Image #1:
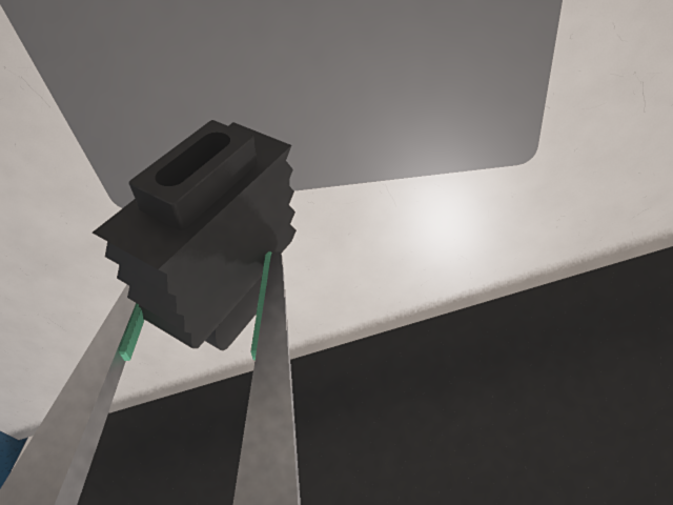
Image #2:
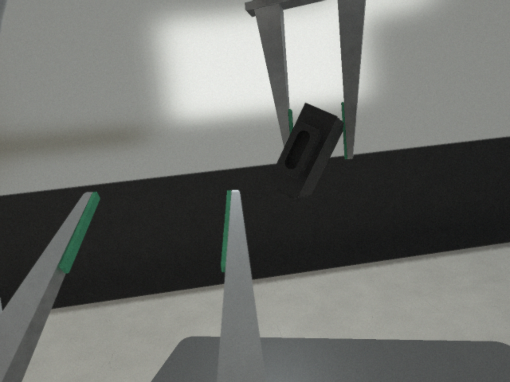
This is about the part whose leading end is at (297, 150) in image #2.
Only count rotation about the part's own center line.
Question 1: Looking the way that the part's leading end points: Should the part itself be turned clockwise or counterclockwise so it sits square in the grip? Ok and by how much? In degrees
Clockwise, 30°
